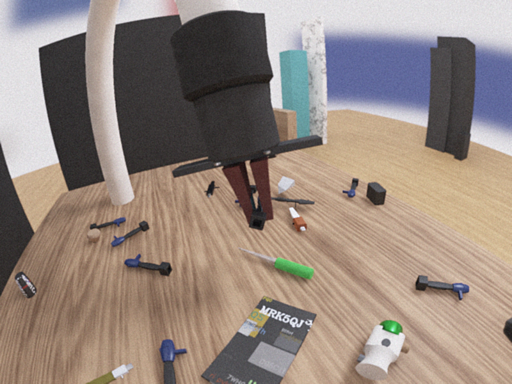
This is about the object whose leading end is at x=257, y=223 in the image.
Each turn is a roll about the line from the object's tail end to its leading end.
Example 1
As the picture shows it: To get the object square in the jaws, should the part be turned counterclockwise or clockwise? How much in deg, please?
26.8° counterclockwise
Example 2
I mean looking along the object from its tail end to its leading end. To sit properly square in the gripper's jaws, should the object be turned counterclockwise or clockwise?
Clockwise
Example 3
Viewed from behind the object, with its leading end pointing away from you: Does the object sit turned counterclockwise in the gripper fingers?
Yes
